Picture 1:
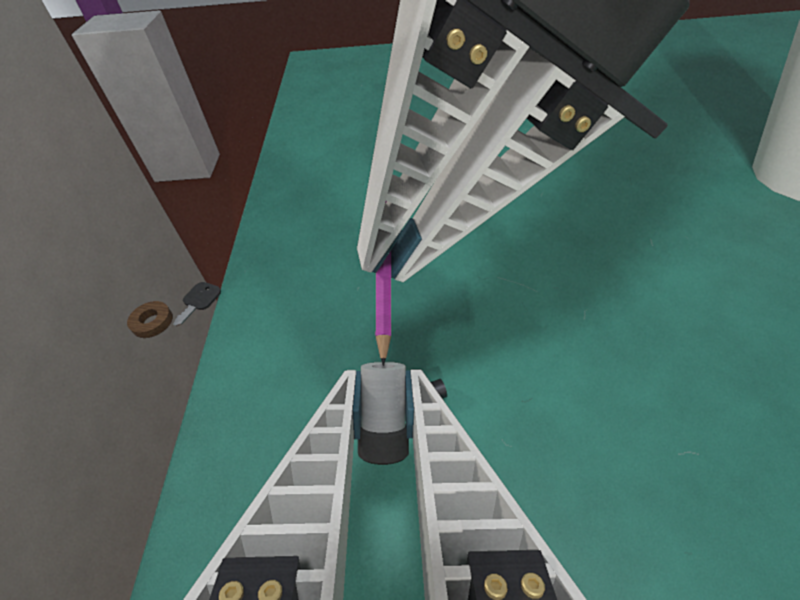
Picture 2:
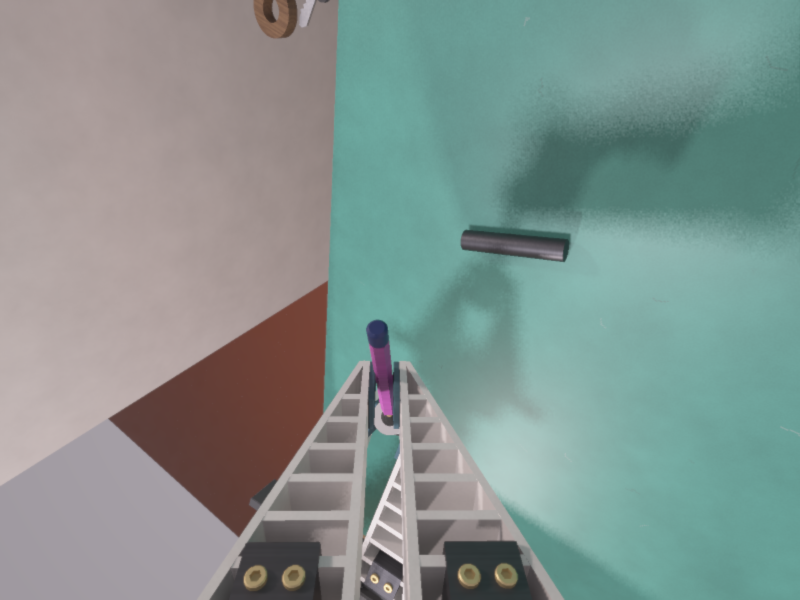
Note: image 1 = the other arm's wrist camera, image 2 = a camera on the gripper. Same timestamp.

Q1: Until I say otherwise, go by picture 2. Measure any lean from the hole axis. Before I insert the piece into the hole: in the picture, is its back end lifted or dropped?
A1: Lifted
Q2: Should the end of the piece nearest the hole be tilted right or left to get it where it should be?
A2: right
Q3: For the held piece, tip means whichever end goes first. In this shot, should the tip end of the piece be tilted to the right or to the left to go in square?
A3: It should be tilted to the right.
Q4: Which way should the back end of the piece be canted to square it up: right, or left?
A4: It should be canted left.
